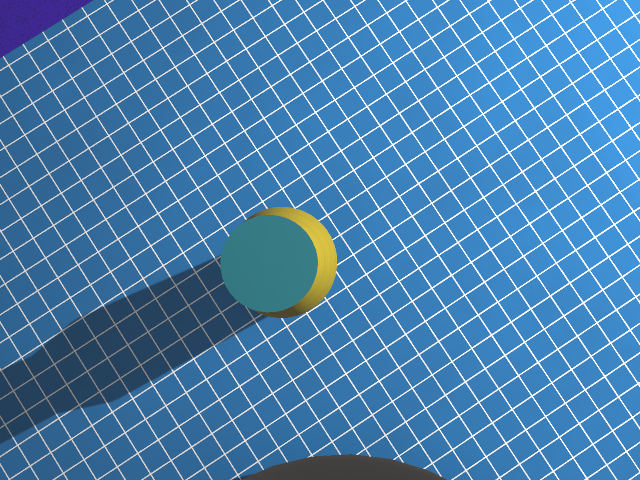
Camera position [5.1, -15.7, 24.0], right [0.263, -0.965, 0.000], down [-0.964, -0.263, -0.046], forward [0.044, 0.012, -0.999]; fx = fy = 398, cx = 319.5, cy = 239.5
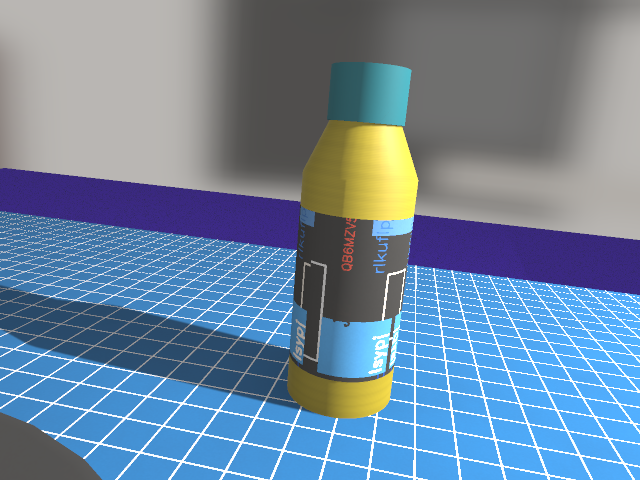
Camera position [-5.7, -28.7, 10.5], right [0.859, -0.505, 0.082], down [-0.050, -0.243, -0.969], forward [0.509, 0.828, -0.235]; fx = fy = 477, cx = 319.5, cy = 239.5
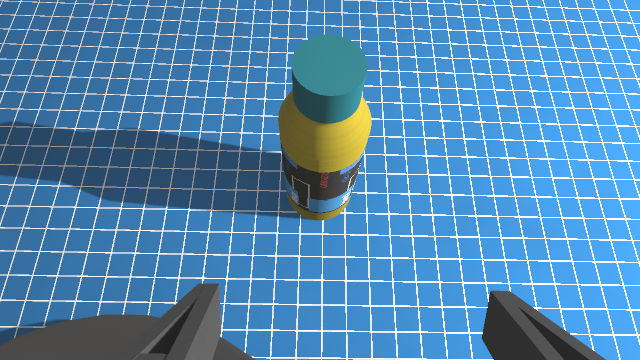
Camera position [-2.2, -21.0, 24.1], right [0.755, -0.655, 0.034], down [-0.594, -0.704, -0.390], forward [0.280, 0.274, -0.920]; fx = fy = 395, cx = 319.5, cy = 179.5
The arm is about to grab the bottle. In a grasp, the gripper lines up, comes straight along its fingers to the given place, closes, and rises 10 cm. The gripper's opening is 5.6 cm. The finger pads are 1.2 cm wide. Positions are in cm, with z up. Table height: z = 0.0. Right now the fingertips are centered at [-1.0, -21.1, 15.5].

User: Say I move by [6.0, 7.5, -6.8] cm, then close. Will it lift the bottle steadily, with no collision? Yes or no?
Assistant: Yes

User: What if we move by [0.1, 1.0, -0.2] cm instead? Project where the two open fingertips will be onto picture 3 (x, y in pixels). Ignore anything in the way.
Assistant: [201, 270] and [452, 277]

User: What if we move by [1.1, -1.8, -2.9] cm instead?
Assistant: [312, 344] and [516, 349]

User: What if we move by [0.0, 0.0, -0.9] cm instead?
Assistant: [227, 312] and [469, 317]

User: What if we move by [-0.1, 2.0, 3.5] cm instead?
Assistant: [82, 175] and [476, 187]

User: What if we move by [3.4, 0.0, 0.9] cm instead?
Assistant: [345, 193] and [605, 201]
